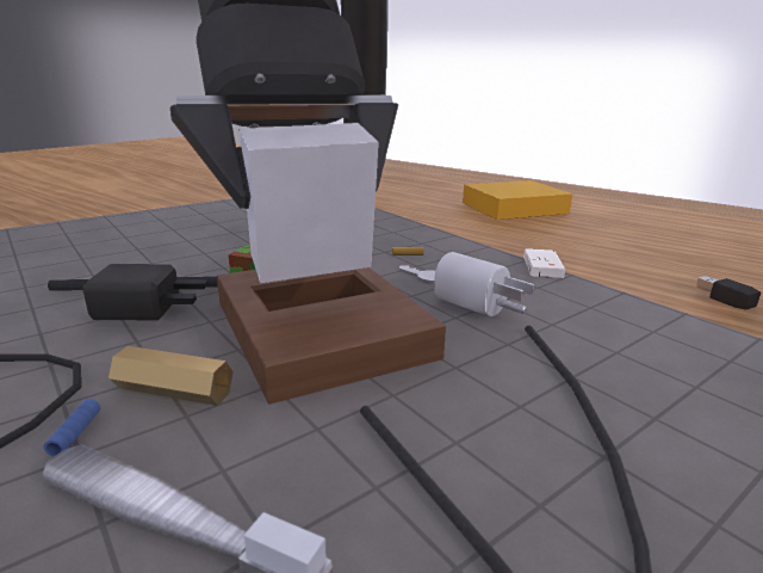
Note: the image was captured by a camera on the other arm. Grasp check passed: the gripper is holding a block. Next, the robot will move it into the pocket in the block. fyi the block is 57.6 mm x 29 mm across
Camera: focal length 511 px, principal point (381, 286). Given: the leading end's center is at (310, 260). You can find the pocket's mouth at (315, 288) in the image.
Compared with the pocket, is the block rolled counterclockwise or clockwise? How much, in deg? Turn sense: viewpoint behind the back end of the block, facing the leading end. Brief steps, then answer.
Across its leading end, its midline runs from (255, 268) to (362, 253)
Matched to the pocket, that would run from (256, 271) to (360, 251)
So it's rolled about 5° clockwise
Final answer: clockwise, 5°
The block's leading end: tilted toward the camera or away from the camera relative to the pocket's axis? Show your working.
If it were straight, the block would be seen about 70° from end-on
It's seen about 59° from end-on
Its back end leans 70 - 59 = 11° toward the camera, so its leading end points away from the camera
Final answer: away
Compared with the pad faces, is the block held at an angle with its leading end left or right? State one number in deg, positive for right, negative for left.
2
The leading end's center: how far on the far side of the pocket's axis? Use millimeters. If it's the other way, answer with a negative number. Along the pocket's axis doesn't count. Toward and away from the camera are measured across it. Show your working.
Leading end at (310, 260), pocket at (315, 288)
Gap along the axis ≈ 22.5 mm
Pushed straight in, it lands at (312, 299)
Its miss has a component of 10.9 px toward the camera
Scale that way ≈ 0.72 px/mm
Offset = 10.9 / 0.72 = 15.1 mm
Final answer: -15.1
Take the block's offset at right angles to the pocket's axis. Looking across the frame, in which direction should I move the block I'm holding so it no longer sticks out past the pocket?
To the right.
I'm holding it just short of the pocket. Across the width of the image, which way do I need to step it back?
To the right.
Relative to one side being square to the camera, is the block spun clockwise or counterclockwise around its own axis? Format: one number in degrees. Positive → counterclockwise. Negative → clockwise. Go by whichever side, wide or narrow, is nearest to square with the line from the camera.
14
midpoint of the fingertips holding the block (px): (311, 198)
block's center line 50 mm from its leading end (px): (309, 170)
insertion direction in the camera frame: [-0.02, 0.92, 0.39]
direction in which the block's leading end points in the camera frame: [-0.06, 0.83, 0.56]
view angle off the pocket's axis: 67°
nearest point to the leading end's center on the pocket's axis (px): (314, 251)
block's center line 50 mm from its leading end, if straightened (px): (306, 164)
